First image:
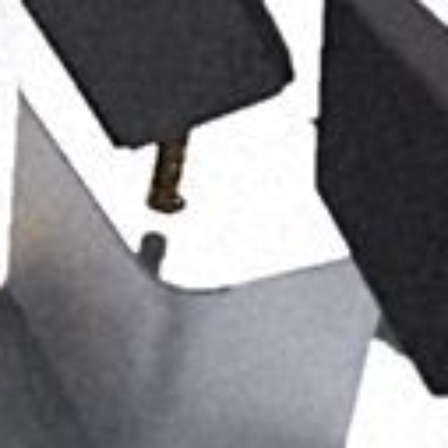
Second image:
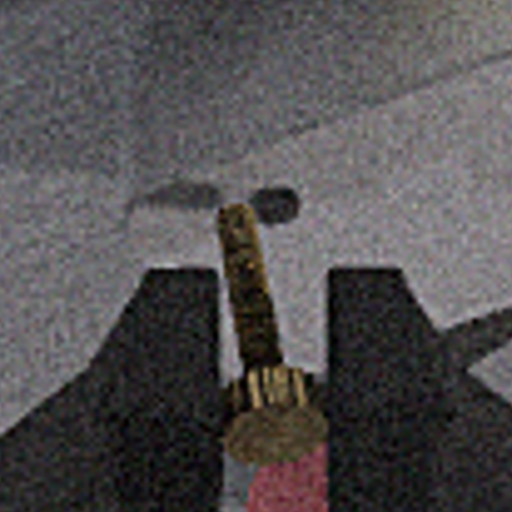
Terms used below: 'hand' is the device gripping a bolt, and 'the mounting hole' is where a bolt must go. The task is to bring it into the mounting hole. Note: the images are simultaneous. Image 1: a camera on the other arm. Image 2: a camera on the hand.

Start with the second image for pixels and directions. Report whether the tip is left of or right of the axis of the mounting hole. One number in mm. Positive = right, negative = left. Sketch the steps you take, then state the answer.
Tip at (234,216), mounting hole at (274,206)
Gap along the axis ≈ 2.3 mm
Pushed straight in, it lands at (233,200)
Its miss has a component of 40.0 px left
Scale that way ≈ 10.13 px/mm
Offset = 40.0 / 10.13 = 3.9 mm
=> -3.9
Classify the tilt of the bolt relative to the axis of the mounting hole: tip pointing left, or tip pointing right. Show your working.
Tip at (234,216)
20 mm back along its center line: (265,377)
If it were straight, that would be at (247,370)
The difference has a component of 17.1 px right
At about 11.31 px/mm, that's 17.1 / 11.31 = 1.5 mm
Its rear end leans asin(1.5 / 20) = 4° that way, so its tip points left
=> Left
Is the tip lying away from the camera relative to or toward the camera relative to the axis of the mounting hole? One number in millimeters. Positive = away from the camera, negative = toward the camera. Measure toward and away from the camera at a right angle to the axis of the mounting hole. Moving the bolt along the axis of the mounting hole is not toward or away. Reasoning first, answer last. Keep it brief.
The second image: tip at (234,216), mounting hole at (274,206)
The first image: tip at (160,207), mounting hole at (165,201)
Let g be the gap along the axis, d the offset away from the second image's camera, and s the offset to the right in the second image
s ≈ -3.9 mm
In the second image it looks 0.6 mm out along the axis: 0.68 g + 0.74 d + 0.01 s = 0.6
In the first image it looks -0.5 mm across the axis (right is positive): 0.98 d - 0.21 s = -0.5
Solving: g = 2.4 mm, d = -1.3 mm
=> -1.3
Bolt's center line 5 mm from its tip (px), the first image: (167,170)
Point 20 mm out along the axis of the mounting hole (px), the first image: (184,59)
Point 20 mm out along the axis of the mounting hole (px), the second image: (290,356)
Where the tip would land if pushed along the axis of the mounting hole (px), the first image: (158,223)
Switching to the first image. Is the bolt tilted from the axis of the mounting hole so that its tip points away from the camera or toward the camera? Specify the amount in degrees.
Toward, 5 deg
